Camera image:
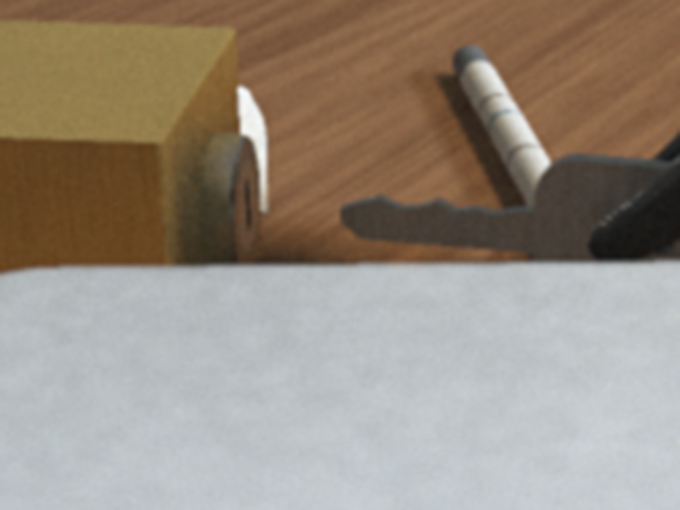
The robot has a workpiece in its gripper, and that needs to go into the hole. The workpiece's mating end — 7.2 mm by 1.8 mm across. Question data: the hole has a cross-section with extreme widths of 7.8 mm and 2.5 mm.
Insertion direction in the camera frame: [-1.00, -0.03, -0.03]
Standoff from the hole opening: 12 mm
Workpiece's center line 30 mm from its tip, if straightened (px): (544, 220)
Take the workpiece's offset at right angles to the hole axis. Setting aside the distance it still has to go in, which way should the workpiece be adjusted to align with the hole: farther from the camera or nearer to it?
Nearer
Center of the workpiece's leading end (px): (341, 213)
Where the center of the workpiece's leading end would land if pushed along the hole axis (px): (257, 210)
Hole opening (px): (247, 204)
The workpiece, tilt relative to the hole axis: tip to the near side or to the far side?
Far side
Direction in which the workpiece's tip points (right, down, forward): [-0.99, -0.08, 0.07]
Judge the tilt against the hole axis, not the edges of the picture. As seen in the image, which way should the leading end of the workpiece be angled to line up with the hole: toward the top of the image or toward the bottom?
bottom
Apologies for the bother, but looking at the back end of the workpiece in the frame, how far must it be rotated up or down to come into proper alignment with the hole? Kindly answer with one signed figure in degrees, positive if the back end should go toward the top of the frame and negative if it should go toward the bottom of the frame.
+3°
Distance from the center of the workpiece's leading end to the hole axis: 7 mm
